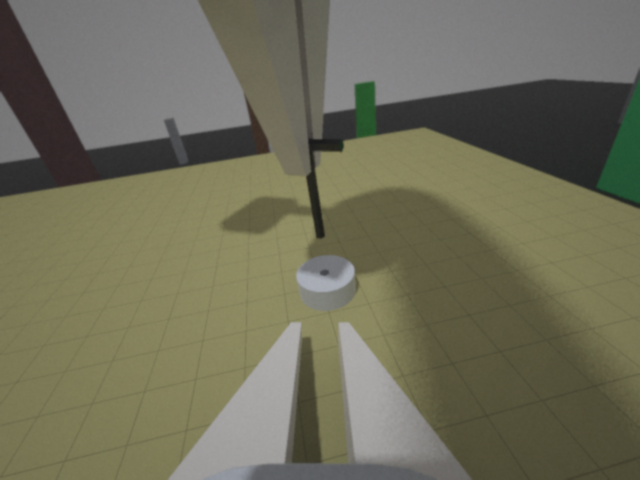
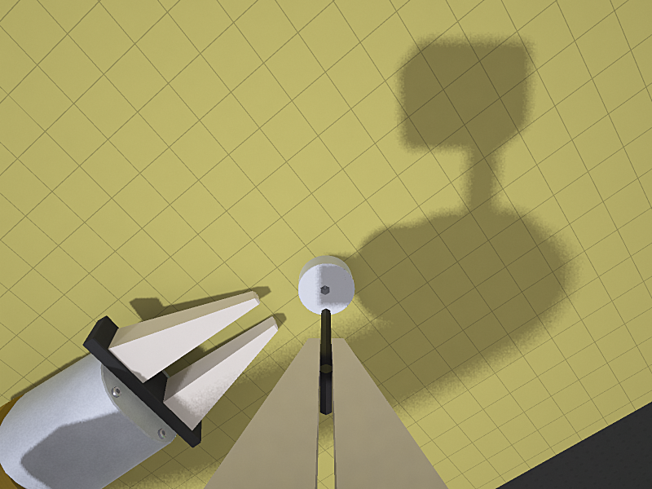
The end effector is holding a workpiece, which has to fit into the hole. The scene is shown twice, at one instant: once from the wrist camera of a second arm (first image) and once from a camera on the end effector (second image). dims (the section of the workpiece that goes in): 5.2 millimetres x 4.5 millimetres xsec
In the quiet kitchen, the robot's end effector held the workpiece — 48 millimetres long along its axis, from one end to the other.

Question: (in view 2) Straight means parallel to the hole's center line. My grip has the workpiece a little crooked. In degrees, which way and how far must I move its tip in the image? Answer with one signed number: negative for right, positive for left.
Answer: 3°
